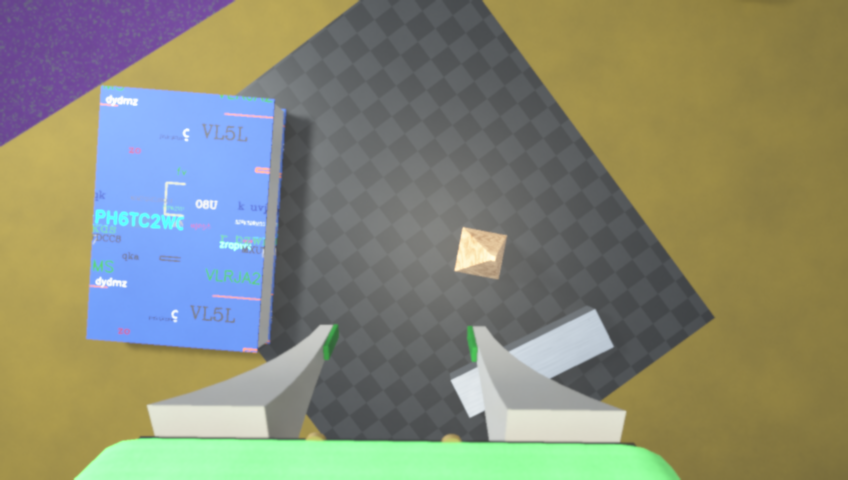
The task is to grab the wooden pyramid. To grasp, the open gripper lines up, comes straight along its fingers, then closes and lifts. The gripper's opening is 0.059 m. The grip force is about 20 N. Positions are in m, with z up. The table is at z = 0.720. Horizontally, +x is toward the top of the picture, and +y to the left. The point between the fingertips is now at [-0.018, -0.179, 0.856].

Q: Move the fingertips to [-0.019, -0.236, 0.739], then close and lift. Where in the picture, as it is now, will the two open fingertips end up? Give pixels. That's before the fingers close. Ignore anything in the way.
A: [446, 290] and [521, 290]

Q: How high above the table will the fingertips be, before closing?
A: 0.019 m

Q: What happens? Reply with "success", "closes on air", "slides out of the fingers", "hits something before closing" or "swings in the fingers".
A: closes on air
